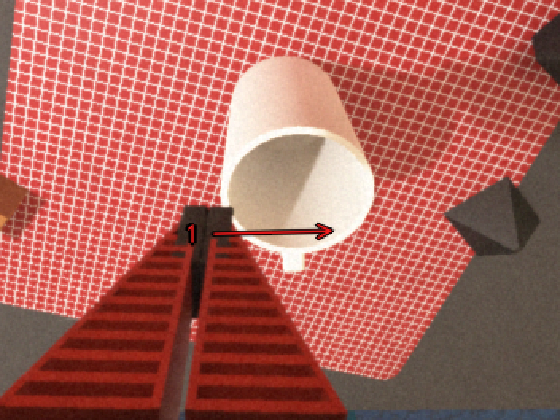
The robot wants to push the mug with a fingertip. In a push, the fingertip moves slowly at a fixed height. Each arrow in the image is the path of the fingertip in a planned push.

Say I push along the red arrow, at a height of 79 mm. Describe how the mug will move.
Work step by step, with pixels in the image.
The push goes from [213, 234] to [330, 231].
In the image, it goes mostly right.
The center of mass is at [288, 145]. Projected to the push's height, it's at [294, 182].
The push's line passes below the center of mass.
Pushing right, below the center of mass, turns it counterclockwise.
Answer: It slides, and turns counterclockwise by about 30° (seen from above).
